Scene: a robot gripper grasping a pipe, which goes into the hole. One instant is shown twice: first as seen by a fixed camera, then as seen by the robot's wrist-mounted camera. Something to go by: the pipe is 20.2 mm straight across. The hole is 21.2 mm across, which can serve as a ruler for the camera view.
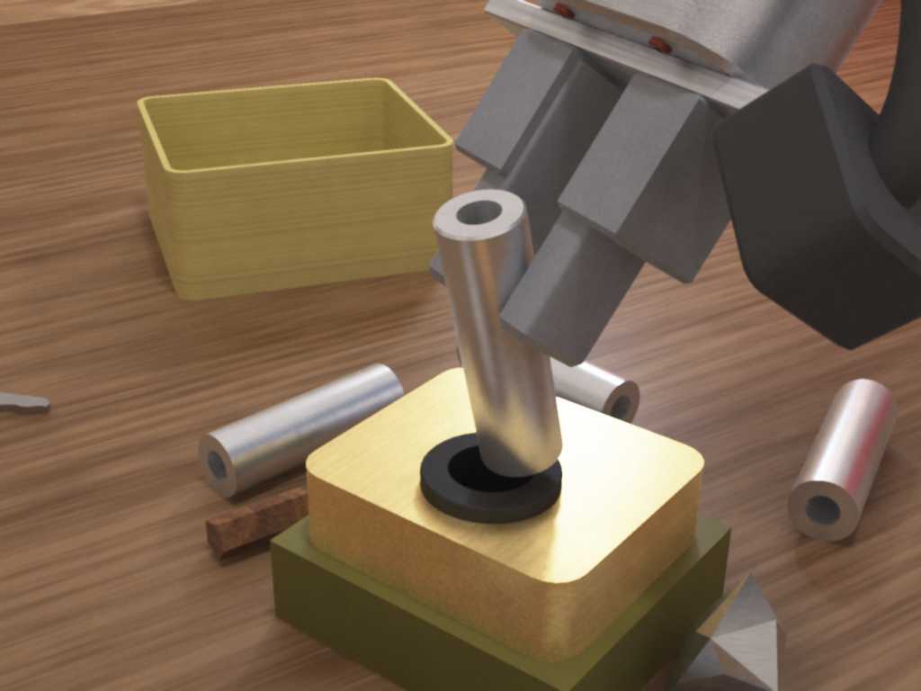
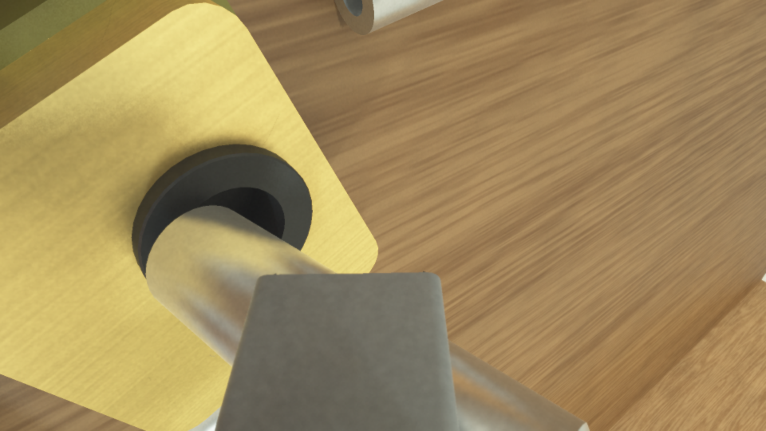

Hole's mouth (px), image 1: (491, 467)
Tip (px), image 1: (521, 448)
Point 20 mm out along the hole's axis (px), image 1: (493, 395)
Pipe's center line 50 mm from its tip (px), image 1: (491, 277)
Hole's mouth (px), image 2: (235, 235)
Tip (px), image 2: (201, 258)
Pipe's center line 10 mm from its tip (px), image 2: (234, 282)
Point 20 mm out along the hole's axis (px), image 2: (282, 297)
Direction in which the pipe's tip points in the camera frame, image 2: [-0.76, -0.36, 0.54]
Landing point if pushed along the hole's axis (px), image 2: (194, 246)
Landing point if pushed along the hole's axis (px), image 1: (521, 462)
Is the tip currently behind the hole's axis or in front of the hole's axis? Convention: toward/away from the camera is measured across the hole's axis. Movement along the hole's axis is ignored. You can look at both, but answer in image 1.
Behind
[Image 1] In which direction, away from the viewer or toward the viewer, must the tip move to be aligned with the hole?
Toward
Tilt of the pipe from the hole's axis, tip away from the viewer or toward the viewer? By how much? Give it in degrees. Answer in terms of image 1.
Away, 9.2°
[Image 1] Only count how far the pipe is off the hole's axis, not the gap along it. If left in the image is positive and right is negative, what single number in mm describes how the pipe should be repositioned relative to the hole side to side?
+7 mm
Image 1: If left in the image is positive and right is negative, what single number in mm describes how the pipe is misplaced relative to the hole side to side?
-7 mm
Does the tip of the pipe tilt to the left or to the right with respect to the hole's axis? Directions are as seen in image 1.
Right
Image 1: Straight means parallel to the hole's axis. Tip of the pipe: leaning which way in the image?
Right
